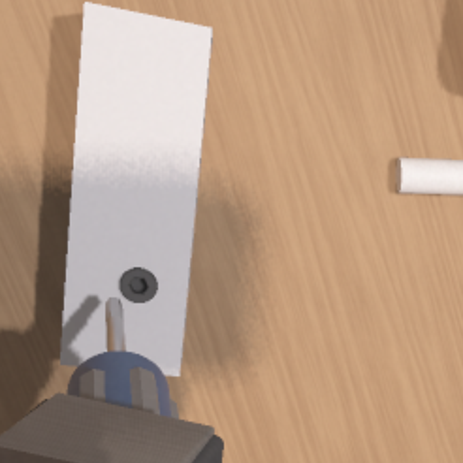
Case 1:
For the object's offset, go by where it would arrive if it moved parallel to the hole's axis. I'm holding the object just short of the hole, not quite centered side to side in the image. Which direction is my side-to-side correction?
Rightward.
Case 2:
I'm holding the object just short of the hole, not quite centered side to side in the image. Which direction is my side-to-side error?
Leftward.
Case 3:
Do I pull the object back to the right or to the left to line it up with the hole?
right
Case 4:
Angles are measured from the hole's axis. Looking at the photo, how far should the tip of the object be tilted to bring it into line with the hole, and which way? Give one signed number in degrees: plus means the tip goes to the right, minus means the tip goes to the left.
4.5°
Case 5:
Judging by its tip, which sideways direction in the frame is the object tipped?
Left
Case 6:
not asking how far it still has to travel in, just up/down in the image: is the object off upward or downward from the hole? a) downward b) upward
a
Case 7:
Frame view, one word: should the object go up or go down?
up
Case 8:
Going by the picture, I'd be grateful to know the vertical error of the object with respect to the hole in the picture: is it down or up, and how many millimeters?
Down, 0.9 mm
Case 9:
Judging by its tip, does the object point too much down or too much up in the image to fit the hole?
up
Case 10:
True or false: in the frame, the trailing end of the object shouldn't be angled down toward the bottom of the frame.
True
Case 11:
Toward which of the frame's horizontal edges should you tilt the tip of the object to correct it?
Toward the bottom edge
